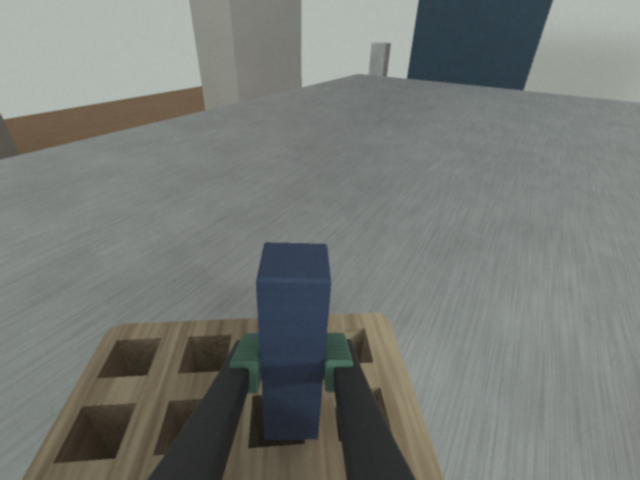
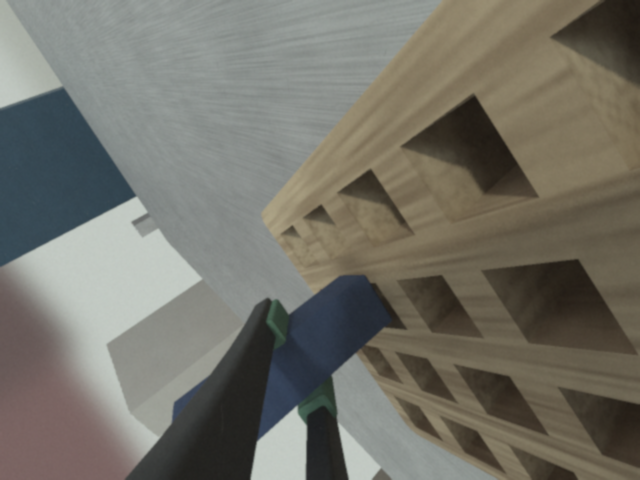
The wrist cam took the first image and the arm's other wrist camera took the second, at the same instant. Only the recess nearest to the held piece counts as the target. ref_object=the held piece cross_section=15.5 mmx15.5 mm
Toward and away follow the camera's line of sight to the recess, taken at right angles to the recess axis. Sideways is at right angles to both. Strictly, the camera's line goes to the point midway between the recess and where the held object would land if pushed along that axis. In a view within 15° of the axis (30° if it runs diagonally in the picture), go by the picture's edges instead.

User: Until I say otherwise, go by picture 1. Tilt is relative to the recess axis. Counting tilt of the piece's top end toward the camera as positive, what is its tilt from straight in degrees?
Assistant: -2°

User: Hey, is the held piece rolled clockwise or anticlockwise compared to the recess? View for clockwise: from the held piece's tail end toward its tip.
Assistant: Clockwise

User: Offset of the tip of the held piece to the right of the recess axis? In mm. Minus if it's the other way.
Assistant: 4.7

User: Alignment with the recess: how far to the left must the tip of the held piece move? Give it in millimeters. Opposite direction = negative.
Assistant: 4.7

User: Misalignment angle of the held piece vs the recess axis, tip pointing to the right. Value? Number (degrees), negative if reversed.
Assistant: -2
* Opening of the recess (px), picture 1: (277, 418)
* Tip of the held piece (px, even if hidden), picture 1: (292, 415)
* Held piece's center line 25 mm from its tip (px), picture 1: (293, 361)
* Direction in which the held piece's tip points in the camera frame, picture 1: [-0.05, 0.86, 0.51]
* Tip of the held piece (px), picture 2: (366, 295)
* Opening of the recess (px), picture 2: (376, 306)
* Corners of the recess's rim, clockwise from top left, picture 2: (348, 285), (375, 282), (408, 330), (377, 326)
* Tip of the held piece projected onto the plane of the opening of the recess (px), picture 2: (367, 293)
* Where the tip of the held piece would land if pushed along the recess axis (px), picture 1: (292, 416)
